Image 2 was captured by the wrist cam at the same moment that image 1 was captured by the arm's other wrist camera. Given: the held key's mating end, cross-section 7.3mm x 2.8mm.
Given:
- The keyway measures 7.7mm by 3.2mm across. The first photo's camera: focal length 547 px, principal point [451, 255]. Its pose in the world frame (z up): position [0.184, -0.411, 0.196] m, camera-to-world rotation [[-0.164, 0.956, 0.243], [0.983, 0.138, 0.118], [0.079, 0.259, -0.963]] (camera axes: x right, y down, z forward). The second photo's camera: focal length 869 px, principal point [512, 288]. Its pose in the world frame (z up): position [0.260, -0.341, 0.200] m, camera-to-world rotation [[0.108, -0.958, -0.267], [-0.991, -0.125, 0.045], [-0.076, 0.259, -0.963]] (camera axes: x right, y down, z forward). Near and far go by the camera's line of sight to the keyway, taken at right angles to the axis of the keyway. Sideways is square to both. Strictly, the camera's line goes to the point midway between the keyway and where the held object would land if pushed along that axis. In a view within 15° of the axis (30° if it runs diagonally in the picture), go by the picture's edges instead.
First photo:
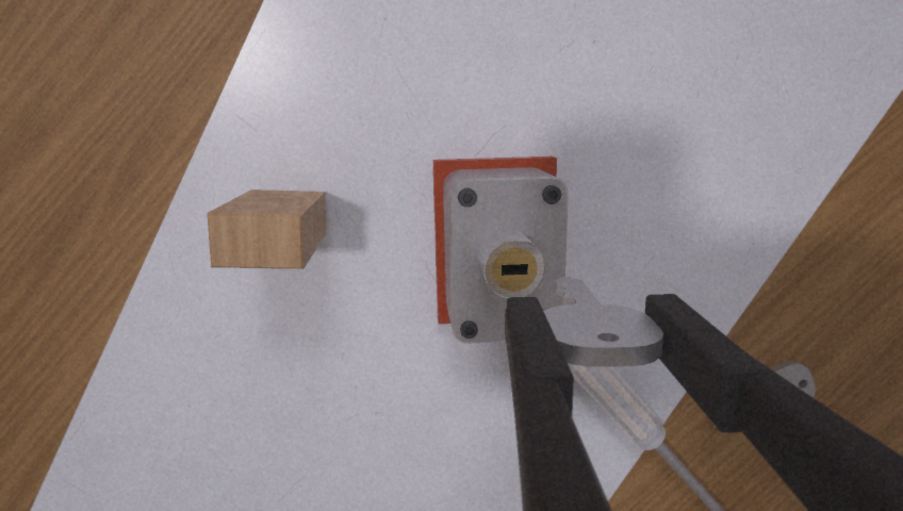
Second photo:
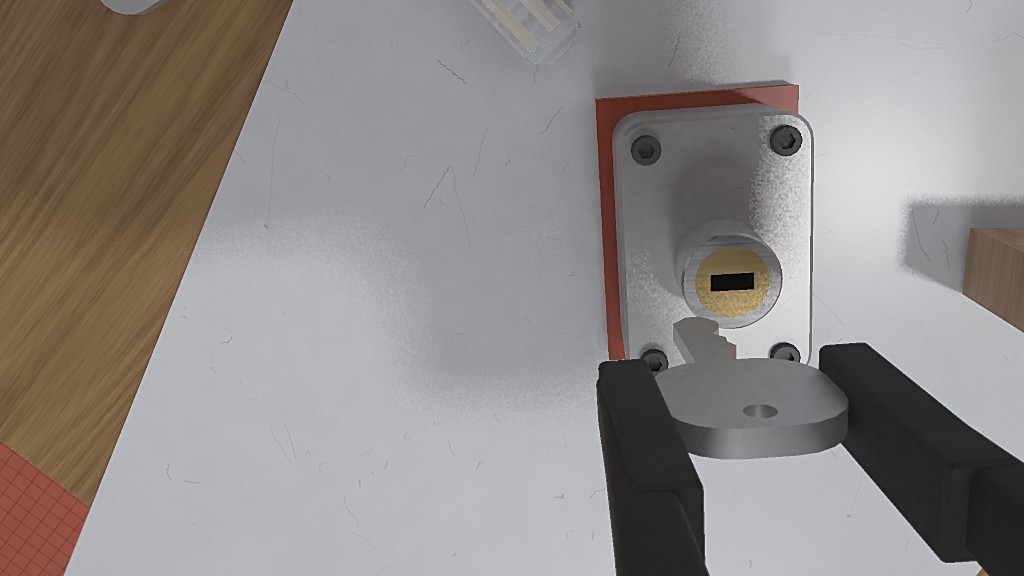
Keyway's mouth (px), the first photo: [514, 269]
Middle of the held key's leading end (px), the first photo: [564, 282]
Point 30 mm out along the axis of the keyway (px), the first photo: [538, 305]
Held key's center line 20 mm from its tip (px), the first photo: [583, 309]
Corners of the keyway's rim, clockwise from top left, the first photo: [501, 265], [527, 263], [527, 274], [501, 275]
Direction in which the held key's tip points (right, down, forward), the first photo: [0.00, -0.26, 0.97]
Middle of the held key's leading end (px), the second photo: [692, 325]
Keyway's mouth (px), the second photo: [732, 282]
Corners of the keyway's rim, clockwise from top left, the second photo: [710, 274], [753, 272], [753, 289], [710, 291]
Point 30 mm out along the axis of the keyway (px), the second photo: [766, 333]
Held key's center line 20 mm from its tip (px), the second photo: [721, 368]
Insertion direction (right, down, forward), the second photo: [0.08, -0.26, 0.96]
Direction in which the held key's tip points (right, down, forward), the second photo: [0.00, -0.26, 0.97]
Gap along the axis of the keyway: 18.7 mm
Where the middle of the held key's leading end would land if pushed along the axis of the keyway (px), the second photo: [679, 294]
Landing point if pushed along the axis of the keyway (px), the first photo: [546, 262]

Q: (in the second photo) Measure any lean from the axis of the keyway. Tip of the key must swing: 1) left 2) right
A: 2
